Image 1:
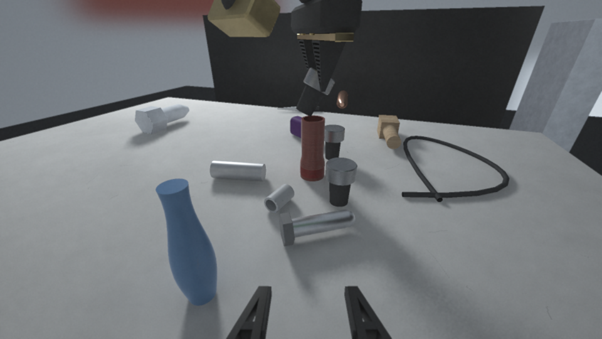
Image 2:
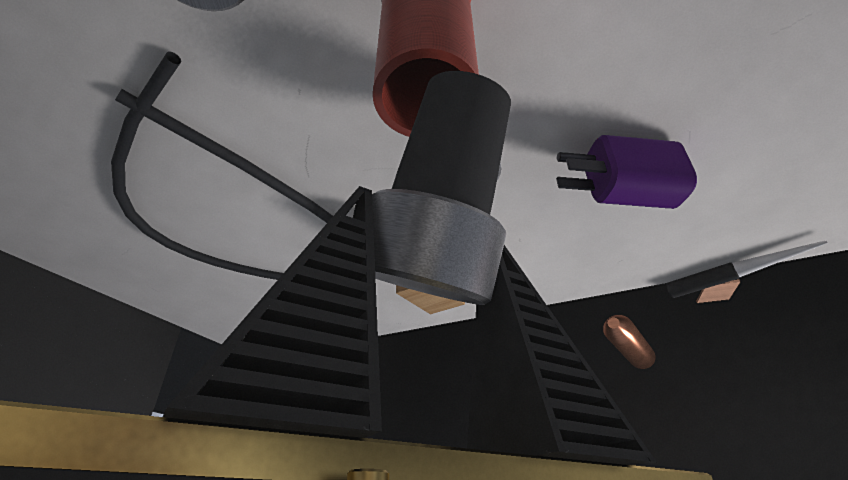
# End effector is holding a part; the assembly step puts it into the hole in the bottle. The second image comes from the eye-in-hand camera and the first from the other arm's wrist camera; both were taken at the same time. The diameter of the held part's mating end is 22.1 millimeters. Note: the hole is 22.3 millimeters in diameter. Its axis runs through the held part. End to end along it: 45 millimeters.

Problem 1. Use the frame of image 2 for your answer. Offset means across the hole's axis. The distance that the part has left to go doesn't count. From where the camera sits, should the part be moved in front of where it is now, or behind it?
behind

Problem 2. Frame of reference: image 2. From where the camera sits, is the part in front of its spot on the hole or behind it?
in front

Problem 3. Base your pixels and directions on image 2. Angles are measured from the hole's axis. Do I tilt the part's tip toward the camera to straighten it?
No.

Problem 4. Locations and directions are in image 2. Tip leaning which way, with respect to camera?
Toward the camera.

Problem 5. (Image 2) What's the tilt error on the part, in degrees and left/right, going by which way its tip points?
16.7° right

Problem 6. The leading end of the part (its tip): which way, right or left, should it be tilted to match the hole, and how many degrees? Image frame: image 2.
Left, 16.7°
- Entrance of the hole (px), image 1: (313, 118)
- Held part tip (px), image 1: (303, 112)
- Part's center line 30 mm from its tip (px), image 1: (316, 87)
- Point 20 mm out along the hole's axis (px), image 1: (313, 100)
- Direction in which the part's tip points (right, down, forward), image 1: [-0.46, 0.83, 0.32]
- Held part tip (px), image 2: (468, 96)
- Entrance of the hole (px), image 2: (426, 98)
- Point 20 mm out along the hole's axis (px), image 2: (426, 156)
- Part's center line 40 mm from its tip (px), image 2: (424, 263)
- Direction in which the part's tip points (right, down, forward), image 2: [0.26, -0.95, 0.17]
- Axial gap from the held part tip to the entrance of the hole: 7 mm
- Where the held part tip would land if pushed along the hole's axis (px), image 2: (467, 78)
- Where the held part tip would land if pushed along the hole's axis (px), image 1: (303, 117)
